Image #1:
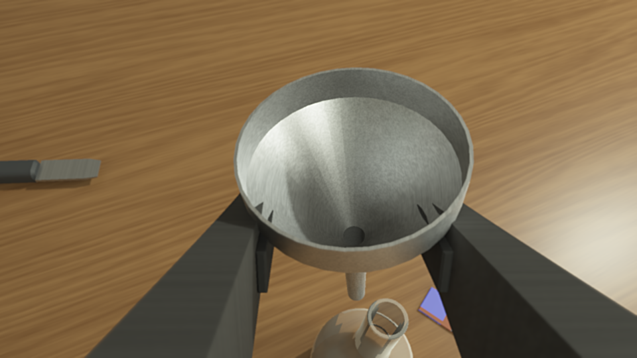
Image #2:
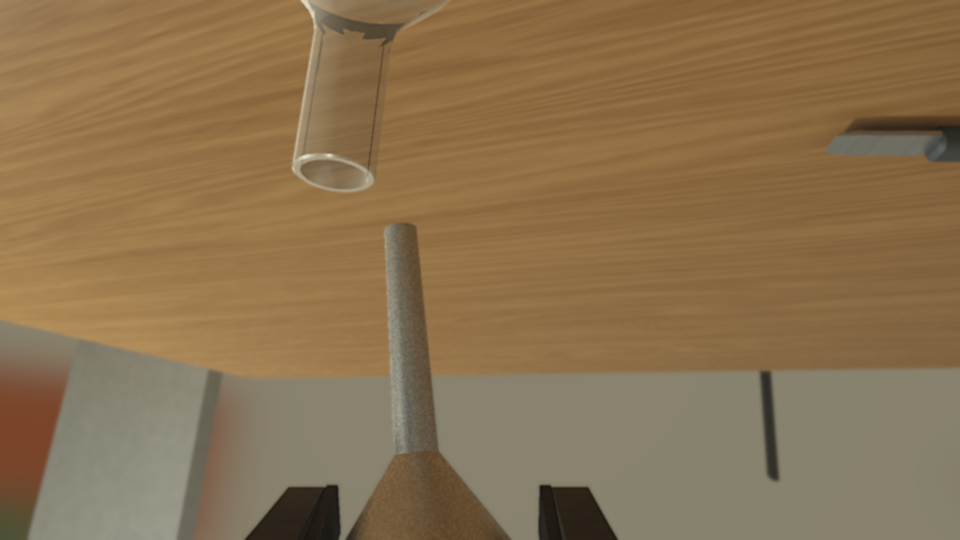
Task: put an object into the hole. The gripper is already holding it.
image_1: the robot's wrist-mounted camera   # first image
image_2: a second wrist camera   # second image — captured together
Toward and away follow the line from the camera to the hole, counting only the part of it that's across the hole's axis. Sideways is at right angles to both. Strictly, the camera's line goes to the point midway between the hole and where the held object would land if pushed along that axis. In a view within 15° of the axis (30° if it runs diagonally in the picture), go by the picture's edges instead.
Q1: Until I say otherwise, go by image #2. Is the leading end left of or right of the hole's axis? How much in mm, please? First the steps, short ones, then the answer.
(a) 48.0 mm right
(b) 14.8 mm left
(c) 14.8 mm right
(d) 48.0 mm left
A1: Leading end at x=400, y=228, hole at x=334, y=175
Gap along the axis ≈ 8.1 mm
Pushed straight in, it lands at x=404, y=193
Its miss has a component of 71.9 px right
Scale that way ≈ 4.86 px/mm
Offset = 71.9 / 4.86 = 14.8 mm
Answer: c
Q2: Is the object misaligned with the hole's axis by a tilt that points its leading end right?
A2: No
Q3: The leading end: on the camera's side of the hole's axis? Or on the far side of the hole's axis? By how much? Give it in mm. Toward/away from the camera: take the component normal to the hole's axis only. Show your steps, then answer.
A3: Image #2: leading end at x=400, y=228, hole at x=334, y=175
Image #1: leading end at x=356, y=292, hole at x=387, y=318
Let g be the gap along the axis, d the offset away from image #2's camera, and s the offset to the right in image #2
s ≈ 14.8 mm
In image #2 it looks 8.8 mm out along the axis: 0.91 g + 0.42 d - 0.02 s = 8.8
In image #1 it looks 1.2 mm out along the axis: 0.39 g + 0.84 d - 0.37 s = 1.2
Solving: g = 8.1 mm, d = 4.2 mm
Answer: 4.2 mm to the far side
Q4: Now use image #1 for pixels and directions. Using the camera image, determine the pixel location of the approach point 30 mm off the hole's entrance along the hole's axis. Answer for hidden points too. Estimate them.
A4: x=405, y=288
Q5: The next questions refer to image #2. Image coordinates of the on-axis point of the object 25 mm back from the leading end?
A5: x=409, y=345
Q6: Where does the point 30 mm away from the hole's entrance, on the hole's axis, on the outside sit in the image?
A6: x=313, y=318
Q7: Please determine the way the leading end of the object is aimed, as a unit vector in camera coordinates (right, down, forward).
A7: [-0.10, -0.95, 0.30]
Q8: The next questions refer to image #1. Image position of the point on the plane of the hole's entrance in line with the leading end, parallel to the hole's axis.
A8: x=353, y=300
